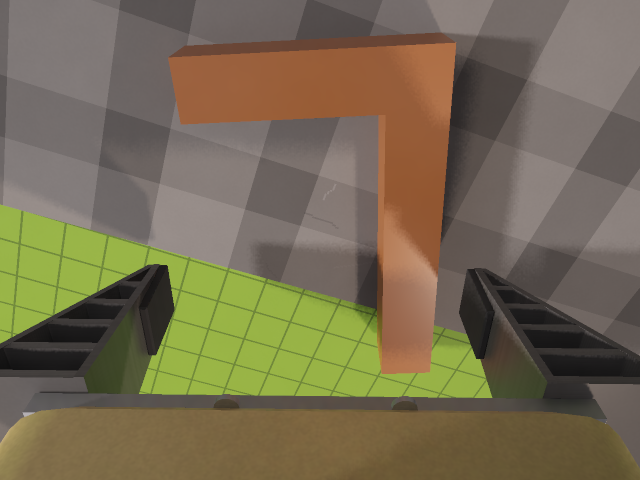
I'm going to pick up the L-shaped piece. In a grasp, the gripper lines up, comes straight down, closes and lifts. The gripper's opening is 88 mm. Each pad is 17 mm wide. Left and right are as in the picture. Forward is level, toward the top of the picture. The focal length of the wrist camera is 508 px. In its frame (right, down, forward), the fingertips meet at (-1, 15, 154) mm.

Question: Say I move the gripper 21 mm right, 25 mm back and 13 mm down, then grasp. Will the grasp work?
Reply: Yes
